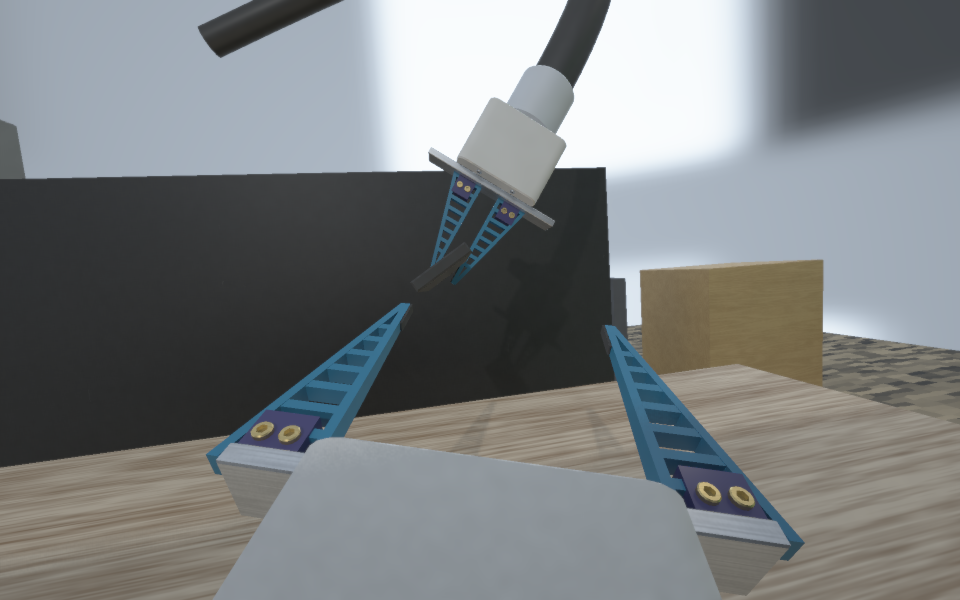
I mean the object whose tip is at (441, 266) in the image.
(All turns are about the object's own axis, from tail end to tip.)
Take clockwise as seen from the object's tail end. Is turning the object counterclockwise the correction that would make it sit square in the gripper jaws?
No
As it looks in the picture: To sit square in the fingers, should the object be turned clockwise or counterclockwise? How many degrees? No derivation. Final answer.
Counterclockwise, 24 deg
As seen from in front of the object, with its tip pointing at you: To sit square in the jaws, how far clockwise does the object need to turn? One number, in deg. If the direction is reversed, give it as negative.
-24
